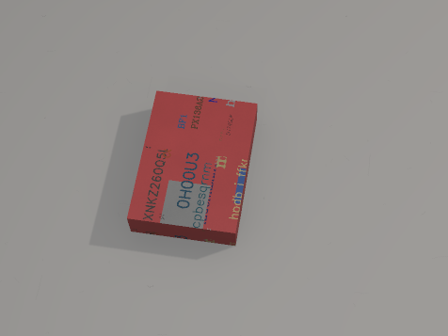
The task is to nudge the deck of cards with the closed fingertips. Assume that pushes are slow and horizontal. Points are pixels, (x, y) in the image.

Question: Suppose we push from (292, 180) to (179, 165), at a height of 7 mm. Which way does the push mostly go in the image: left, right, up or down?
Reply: left

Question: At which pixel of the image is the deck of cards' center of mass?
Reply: (195, 166)

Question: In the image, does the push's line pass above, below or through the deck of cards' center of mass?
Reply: Through it

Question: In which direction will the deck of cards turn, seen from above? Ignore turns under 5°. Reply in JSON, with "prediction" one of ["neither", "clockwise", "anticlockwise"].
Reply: {"prediction": "neither"}
